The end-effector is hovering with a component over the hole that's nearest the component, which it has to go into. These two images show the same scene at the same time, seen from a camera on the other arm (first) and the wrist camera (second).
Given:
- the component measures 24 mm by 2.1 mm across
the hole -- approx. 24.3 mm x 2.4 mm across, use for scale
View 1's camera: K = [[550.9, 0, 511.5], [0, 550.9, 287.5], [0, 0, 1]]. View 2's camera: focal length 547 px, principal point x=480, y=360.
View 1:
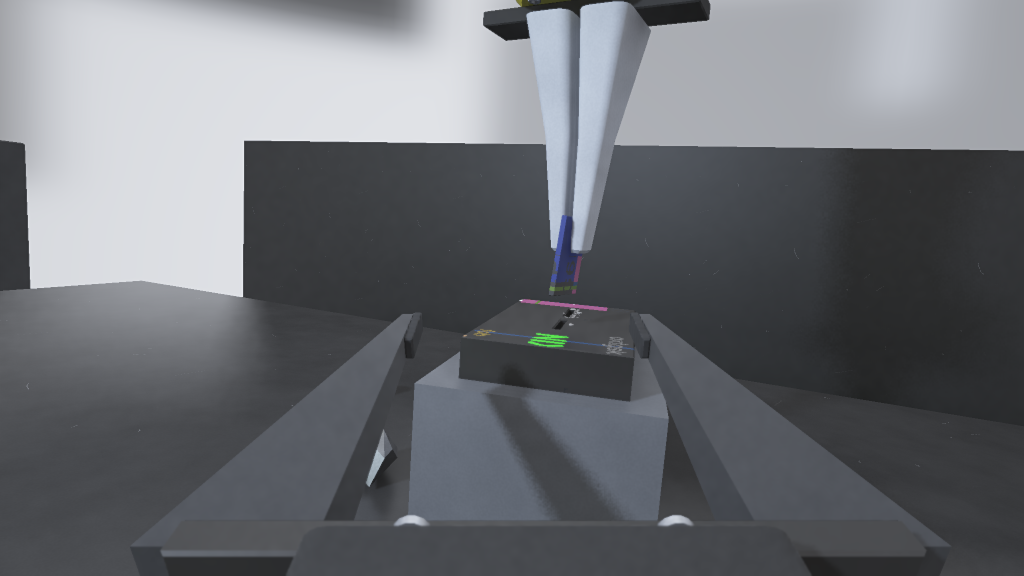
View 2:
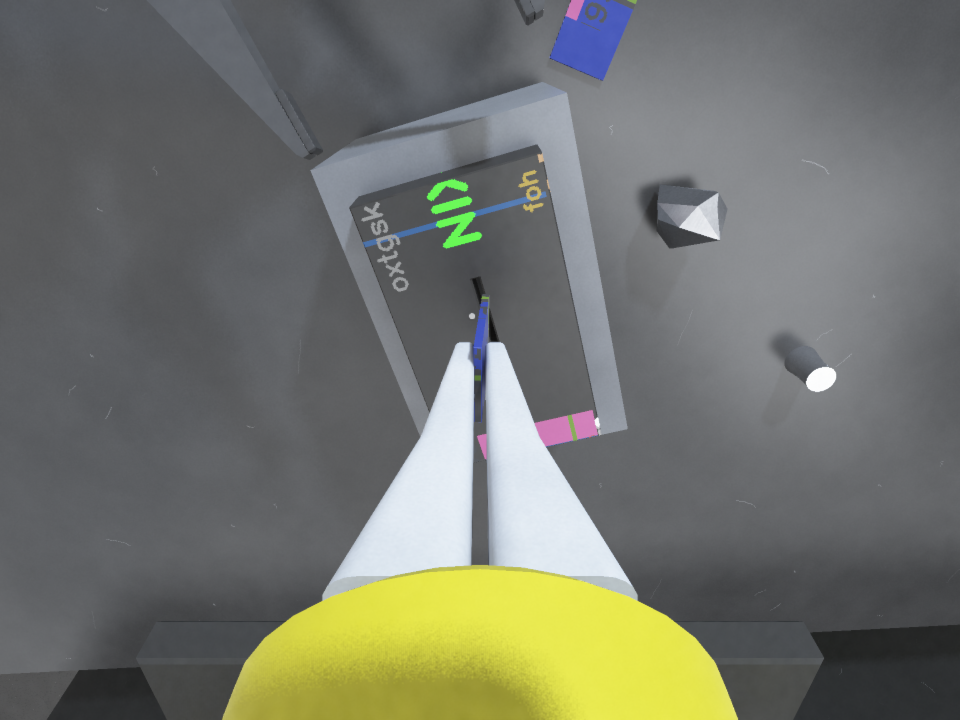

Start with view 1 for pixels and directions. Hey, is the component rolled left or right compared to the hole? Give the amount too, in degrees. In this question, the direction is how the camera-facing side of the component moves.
Left, 16 degrees
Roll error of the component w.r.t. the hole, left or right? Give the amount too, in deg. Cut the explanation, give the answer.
Left, 16 degrees
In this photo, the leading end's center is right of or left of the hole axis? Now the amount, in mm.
0 mm
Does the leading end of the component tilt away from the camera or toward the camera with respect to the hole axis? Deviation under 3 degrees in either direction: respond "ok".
ok
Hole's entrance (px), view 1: x=560, y=323
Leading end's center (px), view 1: x=562, y=294
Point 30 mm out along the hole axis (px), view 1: x=566, y=252
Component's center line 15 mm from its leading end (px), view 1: x=568, y=258
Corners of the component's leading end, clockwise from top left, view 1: x=548, y=295, x=571, y=292, x=575, y=293, x=553, y=296
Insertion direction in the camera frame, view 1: [-0.07, 0.99, 0.12]
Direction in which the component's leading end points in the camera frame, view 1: [-0.16, 0.98, 0.12]
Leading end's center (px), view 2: x=485, y=328
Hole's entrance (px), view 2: x=485, y=312
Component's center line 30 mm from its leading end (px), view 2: x=478, y=382
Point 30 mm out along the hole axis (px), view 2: x=486, y=355
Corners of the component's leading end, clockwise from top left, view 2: x=482, y=293, x=489, y=294, x=488, y=361, x=482, y=361
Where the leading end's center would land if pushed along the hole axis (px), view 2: x=485, y=312
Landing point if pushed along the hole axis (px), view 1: x=560, y=323
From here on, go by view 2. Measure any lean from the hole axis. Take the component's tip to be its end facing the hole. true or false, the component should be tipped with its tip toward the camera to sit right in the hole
false
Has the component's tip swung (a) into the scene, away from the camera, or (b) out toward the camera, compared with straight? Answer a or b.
b
